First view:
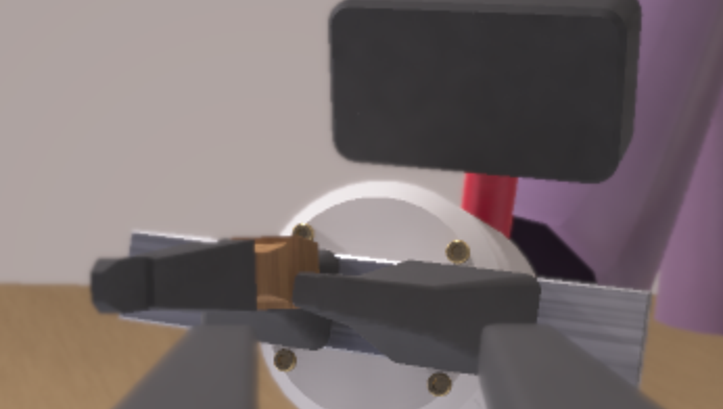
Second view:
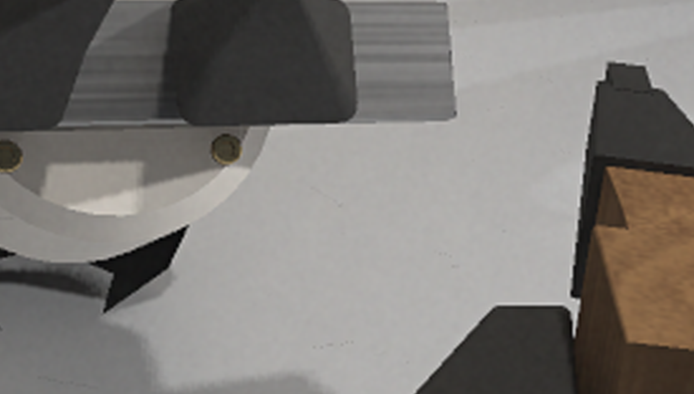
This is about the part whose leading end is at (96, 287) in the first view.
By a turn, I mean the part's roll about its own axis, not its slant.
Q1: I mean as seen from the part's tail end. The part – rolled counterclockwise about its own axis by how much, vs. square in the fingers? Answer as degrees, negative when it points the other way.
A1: -8.0
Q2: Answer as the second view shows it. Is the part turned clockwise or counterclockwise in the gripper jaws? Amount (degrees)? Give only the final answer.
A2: clockwise, 8.0 degrees
